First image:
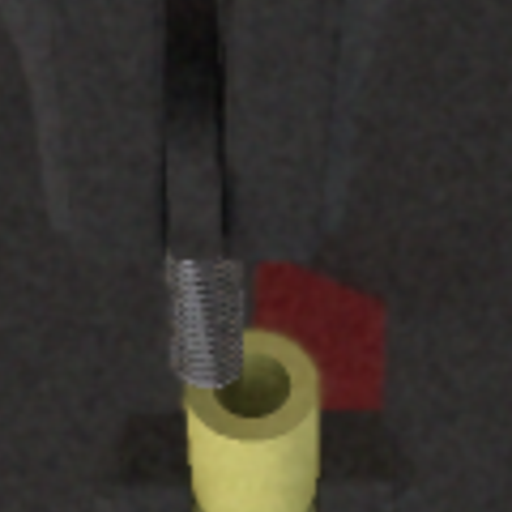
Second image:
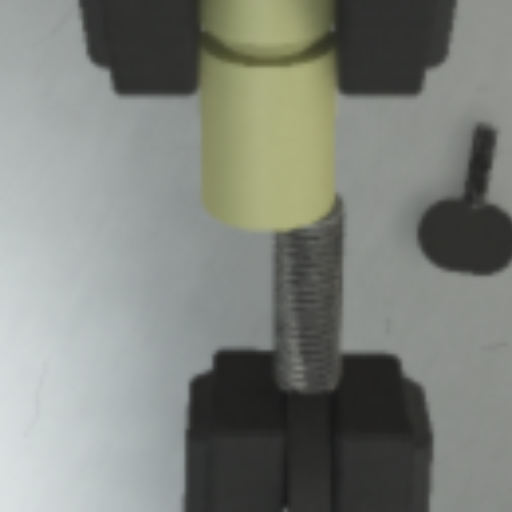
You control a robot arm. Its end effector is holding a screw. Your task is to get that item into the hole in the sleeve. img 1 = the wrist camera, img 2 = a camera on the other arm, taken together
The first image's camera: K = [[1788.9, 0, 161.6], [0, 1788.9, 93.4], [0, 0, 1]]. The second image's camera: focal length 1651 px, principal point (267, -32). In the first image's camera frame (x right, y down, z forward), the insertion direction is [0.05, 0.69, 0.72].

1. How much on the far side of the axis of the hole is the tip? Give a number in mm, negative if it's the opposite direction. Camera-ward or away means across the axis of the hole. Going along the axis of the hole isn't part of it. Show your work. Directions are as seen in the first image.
The first image: tip at (208, 363), hole at (251, 384)
The second image: tip at (309, 203), hole at (267, 196)
Let g be the gap along the axis, d the offset away from the first image's camera, and s the offset to the right in the first image
s ≈ -3.5 mm
In the first image it looks 1.8 mm out along the axis: 0.57 g + 0.82 d + 0.02 s = 1.8
In the second image it looks 0.6 mm out along the axis: 0.87 g - 0.5 d - 0.01 s = 0.6
Solving: g = 1.4 mm, d = 1.3 mm
Answer: 1.3
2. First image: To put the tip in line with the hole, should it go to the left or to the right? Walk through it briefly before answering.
Tip at (208, 363), hole at (251, 384)
Gap along the axis ≈ 1.4 mm
Pushed straight in, it lands at (209, 373)
Its miss has a component of 41.9 px to the left
Scale that way ≈ 12.15 px/mm
Offset = 41.9 / 12.15 = 3.4 mm
Answer: right
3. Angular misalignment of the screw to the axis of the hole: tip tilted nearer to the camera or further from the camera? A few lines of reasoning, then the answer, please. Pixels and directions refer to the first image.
If it were straight, the screw would be seen about 35° from end-on
It's seen about 43° from end-on
Its rear end leans 43 - 35 = 8° further from the camera, so its tip points nearer to the camera
Answer: nearer
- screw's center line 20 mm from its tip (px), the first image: (199, 181)
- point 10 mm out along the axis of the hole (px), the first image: (249, 310)
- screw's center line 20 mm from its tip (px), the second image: (306, 383)
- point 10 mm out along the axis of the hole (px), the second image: (267, 300)
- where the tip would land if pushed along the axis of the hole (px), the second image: (309, 189)
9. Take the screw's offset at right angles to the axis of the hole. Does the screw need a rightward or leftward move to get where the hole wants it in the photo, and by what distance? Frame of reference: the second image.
Leftward, 3.5 mm
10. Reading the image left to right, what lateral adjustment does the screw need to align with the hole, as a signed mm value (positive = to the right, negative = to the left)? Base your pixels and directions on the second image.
-3.5 mm
